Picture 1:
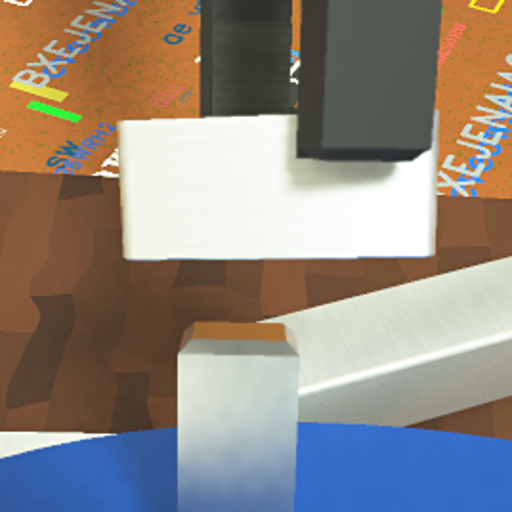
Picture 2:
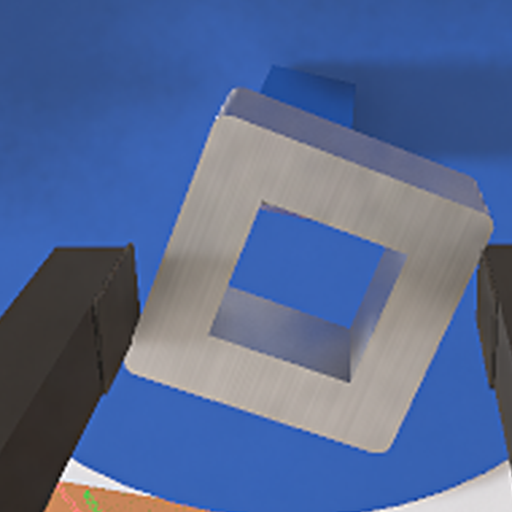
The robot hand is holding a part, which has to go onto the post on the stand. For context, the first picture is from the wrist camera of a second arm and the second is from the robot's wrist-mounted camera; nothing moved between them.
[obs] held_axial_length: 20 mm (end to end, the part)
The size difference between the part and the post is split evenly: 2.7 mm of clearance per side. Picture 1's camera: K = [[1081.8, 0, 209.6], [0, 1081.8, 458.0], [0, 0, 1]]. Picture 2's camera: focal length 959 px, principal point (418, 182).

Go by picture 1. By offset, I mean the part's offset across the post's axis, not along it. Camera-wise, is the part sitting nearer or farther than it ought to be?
farther

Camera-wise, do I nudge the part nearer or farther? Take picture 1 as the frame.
nearer

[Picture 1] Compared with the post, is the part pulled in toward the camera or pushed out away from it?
Pushed out

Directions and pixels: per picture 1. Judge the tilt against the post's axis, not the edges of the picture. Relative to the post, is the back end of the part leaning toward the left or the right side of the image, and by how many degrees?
Toward the left side, 2.5 degrees

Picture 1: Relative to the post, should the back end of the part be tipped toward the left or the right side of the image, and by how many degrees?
Toward the right side, 2.5 degrees

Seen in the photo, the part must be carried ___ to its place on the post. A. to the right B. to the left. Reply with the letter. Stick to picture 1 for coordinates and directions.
B

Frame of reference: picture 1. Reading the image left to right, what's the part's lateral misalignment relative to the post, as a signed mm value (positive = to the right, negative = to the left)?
+8.2 mm
